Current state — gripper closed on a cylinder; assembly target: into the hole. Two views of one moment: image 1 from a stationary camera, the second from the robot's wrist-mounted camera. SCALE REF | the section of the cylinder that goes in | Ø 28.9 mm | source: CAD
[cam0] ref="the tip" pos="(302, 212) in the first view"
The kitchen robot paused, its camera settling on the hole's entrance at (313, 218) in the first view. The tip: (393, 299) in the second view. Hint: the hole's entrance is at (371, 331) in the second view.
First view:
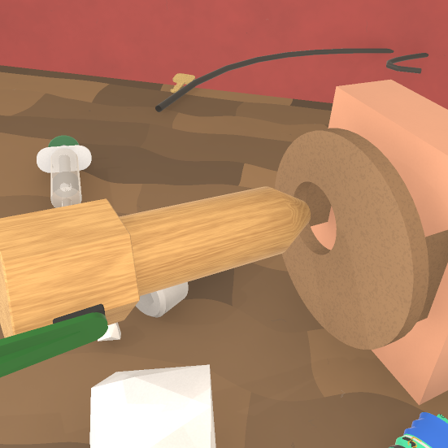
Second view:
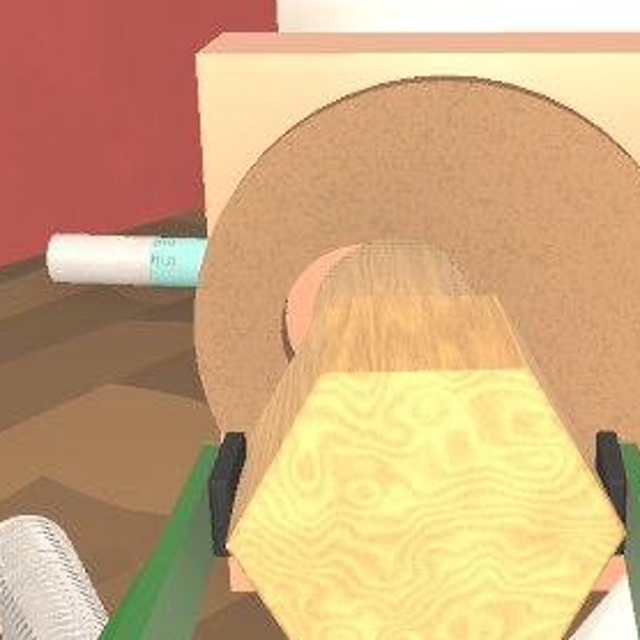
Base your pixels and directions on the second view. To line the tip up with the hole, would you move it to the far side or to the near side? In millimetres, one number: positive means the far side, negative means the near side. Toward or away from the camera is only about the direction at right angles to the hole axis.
10.4
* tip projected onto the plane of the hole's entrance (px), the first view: (322, 207)
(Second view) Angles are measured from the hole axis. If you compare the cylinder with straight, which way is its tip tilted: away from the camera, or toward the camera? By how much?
Away from the camera, 4.8 degrees
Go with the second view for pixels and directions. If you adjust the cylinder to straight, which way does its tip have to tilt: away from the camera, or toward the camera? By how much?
Toward the camera, 4.8 degrees
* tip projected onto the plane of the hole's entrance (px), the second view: (396, 283)
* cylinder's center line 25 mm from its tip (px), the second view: (398, 330)
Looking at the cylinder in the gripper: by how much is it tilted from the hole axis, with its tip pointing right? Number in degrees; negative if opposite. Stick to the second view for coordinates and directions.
-3.6
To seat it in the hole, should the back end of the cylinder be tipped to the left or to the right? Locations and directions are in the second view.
left
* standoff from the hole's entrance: 11.0 mm
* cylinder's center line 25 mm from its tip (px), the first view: (255, 224)
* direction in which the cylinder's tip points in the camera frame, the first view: [0.83, -0.14, 0.54]
